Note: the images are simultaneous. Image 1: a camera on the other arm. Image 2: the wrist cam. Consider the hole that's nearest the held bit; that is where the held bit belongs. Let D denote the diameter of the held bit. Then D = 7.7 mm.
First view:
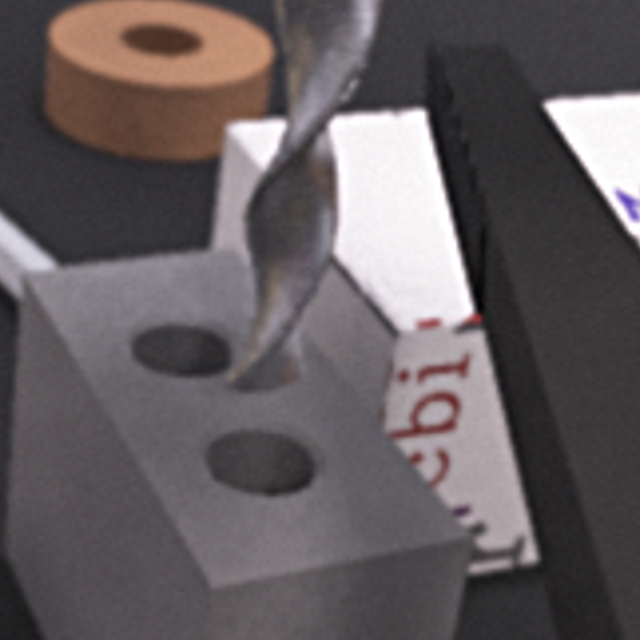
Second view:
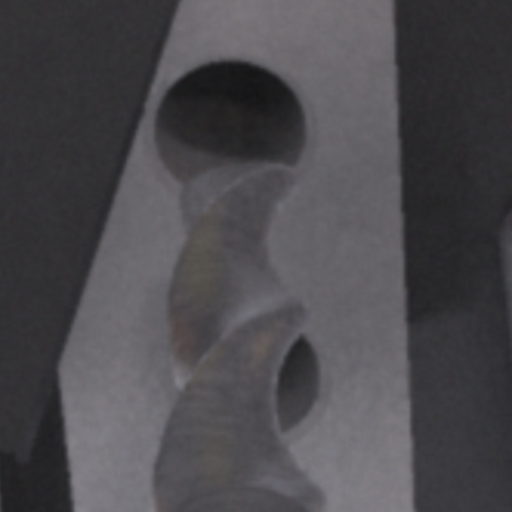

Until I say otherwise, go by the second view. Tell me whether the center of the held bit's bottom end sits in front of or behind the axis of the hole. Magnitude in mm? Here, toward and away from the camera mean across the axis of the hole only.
0.1 mm behind
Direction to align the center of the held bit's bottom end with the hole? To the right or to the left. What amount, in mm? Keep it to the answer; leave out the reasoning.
0.7 mm left
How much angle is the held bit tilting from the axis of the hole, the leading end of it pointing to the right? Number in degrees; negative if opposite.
0
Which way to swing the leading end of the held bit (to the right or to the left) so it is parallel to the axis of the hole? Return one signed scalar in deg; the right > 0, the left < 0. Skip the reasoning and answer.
0
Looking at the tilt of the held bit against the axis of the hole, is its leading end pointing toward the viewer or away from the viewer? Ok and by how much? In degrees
4° away
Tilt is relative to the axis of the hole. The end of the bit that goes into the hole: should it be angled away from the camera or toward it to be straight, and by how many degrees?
Toward the camera, 4°
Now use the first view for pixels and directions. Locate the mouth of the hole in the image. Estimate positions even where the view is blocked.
[261, 455]
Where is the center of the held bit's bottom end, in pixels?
[264, 377]
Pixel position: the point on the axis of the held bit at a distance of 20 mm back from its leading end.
[299, 174]
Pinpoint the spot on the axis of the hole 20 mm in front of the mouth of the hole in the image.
[289, 254]
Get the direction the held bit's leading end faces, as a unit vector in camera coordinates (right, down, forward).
[-0.13, 0.86, 0.49]
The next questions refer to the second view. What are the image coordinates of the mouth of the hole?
[230, 135]
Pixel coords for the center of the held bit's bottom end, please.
[240, 190]
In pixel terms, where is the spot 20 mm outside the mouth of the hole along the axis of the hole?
[227, 281]
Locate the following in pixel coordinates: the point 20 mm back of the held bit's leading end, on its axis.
[240, 330]
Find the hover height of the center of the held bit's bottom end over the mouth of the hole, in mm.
8.1
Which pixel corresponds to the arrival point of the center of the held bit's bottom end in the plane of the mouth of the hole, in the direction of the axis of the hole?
[240, 136]
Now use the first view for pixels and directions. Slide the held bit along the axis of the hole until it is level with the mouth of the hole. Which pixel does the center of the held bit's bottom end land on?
[253, 456]
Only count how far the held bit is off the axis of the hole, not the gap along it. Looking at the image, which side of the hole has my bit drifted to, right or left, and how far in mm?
Left, 0.7 mm
